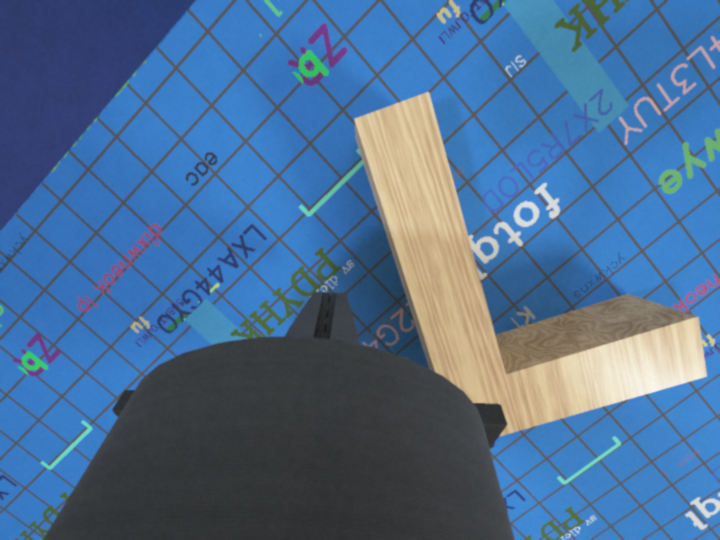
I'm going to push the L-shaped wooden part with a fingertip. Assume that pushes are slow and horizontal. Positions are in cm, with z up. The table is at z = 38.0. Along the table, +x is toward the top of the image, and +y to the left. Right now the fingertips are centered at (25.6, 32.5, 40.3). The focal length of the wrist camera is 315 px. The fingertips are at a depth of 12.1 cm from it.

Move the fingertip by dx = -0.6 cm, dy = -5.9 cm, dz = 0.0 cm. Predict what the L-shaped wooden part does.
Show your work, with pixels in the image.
The push goes from (330, 298) to (481, 314).
In the image, it goes mostly right.
The center of mass is at (488, 308). Projected to the push's height, it's at (496, 314).
The push's line passes through the center of mass.
Pushing right, through the center of mass, slides it with almost no turn.
Answer: It slides along with almost no turn.

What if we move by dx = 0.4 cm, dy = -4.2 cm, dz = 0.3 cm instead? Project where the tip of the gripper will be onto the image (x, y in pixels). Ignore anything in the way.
(442, 290)

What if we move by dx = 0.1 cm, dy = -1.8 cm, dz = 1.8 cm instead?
(381, 311)
